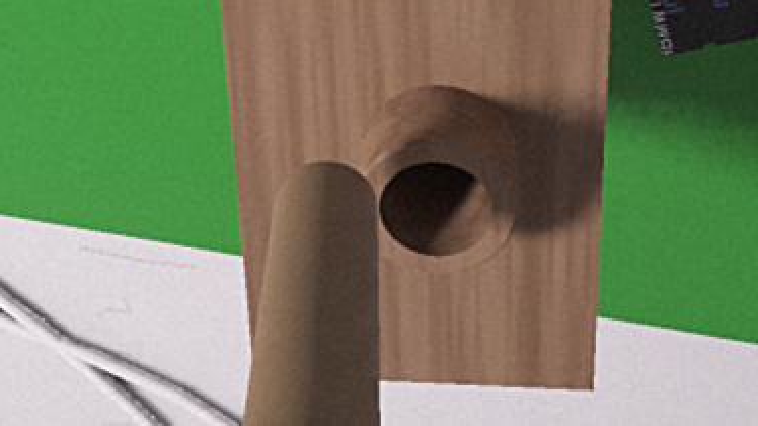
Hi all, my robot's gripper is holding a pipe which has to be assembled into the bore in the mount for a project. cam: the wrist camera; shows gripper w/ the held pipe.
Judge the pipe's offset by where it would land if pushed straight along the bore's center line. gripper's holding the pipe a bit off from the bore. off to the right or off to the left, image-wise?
to the left
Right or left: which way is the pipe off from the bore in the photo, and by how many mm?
Left, 11.1 mm
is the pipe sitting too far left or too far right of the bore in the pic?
too far left
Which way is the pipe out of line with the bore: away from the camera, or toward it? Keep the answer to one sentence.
It is out of line toward the camera.
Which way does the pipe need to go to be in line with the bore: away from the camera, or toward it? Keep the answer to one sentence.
It needs to go away from the camera.
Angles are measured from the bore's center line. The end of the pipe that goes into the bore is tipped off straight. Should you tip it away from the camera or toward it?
toward
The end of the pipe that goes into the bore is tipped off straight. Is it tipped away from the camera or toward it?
away
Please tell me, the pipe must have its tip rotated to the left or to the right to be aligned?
To the right.
